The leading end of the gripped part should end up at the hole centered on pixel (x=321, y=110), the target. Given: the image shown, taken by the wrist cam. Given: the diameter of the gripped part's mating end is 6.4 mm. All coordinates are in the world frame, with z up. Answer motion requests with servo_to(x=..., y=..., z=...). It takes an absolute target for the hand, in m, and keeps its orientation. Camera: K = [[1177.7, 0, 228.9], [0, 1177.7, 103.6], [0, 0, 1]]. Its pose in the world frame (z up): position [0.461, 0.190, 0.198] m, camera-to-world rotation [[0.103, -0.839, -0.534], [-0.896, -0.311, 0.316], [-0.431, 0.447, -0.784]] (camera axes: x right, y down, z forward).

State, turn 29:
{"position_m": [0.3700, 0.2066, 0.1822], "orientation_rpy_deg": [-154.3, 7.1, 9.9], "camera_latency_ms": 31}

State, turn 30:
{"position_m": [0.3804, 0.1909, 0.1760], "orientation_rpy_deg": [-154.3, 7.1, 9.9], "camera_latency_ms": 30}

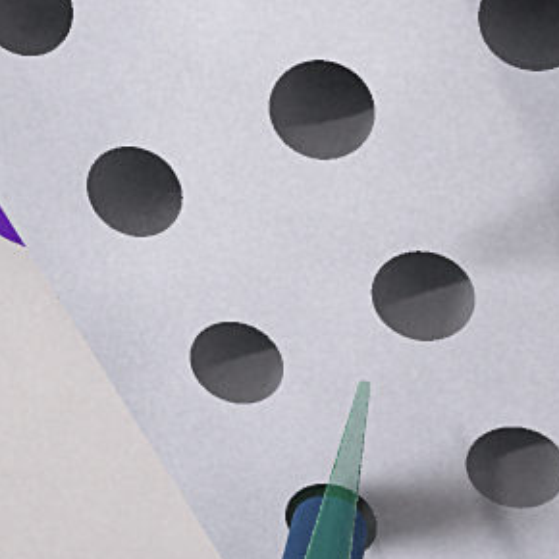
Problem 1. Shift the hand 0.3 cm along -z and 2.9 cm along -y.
servo_to(x=0.3804, y=0.1619, z=0.1730)
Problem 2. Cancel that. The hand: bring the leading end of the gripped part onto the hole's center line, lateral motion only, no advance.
servo_to(x=0.4003, y=0.2035, z=0.1753)
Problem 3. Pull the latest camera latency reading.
30 ms
